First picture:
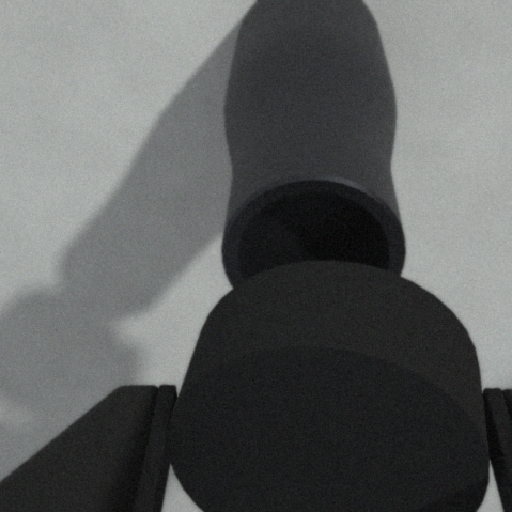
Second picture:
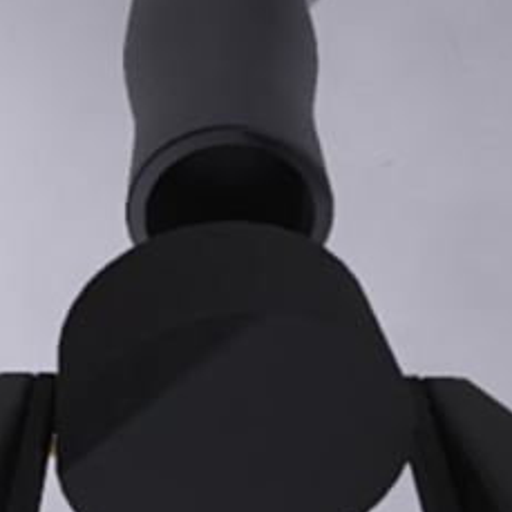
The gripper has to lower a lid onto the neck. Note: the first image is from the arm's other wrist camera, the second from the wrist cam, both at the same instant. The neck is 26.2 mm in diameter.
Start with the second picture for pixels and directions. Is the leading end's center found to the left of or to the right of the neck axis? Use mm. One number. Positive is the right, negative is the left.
-2

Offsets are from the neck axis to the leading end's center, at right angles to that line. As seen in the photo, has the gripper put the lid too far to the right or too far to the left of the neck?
It has put it too far to the left.

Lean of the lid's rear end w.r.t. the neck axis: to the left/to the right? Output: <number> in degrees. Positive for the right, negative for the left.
7

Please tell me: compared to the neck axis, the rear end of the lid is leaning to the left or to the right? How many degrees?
7 degrees right

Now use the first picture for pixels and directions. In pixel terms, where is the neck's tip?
[313, 258]

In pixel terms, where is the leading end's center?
[334, 373]

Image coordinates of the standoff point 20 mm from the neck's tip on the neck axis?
[315, 352]

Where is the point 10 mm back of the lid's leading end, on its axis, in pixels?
[326, 440]

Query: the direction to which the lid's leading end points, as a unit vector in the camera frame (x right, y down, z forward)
[0.15, -0.56, 0.81]

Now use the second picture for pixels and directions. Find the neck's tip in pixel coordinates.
[229, 219]

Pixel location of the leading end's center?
[216, 352]

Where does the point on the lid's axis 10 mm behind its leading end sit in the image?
[231, 424]

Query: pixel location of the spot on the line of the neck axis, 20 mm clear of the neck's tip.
[235, 323]

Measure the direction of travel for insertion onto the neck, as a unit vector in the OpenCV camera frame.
[0.04, -0.55, 0.83]

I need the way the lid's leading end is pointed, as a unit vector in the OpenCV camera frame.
[-0.08, -0.54, 0.84]

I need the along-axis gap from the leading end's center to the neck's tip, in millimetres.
24

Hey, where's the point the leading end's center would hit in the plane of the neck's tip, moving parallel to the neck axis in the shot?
[212, 221]

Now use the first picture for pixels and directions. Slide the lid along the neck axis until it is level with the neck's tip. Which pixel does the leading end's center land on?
[328, 255]

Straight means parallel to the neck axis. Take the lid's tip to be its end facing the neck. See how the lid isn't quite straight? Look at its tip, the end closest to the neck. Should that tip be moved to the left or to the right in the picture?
Left
